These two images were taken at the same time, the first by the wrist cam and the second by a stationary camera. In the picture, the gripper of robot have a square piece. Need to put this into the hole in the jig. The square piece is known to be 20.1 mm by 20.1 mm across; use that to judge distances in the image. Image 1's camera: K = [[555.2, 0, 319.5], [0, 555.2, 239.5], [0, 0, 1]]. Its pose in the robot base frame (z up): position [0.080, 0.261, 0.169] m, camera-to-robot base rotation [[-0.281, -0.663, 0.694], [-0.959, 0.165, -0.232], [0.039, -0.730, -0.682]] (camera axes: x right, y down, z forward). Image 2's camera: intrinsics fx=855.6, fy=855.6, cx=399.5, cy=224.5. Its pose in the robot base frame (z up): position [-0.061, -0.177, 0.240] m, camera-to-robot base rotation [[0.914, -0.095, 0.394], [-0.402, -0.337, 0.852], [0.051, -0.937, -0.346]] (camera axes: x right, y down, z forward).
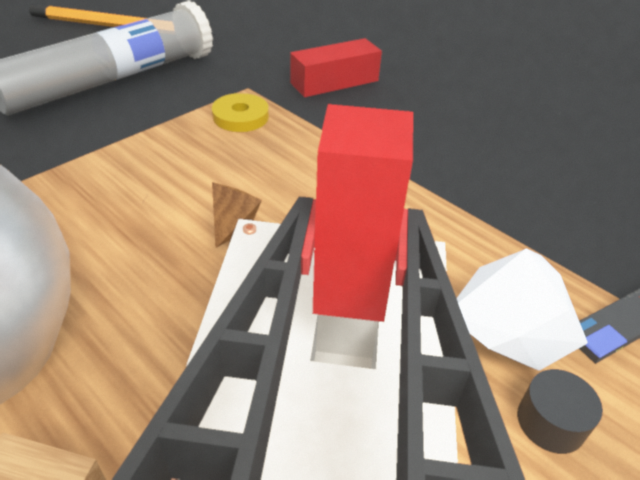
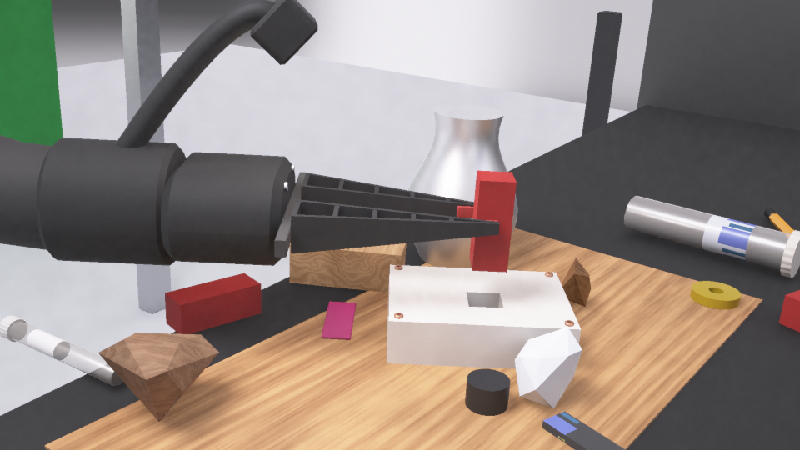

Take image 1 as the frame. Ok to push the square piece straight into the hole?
Yes. It's lined up and straight, so guide it straight in.
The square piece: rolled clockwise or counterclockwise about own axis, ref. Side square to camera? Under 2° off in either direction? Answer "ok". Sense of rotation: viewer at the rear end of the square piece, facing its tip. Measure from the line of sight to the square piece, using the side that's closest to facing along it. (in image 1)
ok
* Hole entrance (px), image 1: [345, 338]
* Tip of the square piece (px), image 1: [351, 291]
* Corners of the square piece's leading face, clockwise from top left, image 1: [321, 263], [387, 270], [384, 322], [312, 313]
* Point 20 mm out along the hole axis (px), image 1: [350, 296]
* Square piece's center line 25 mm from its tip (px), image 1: [357, 226]
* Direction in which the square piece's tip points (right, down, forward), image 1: [-0.03, 0.73, 0.68]
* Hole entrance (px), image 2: [484, 299]
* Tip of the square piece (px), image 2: [488, 264]
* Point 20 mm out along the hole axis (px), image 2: [487, 268]
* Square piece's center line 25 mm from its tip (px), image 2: [491, 224]
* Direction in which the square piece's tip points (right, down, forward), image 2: [-0.05, 0.94, 0.34]
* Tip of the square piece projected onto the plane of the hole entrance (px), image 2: [484, 299]
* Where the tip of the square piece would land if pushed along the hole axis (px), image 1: [345, 338]
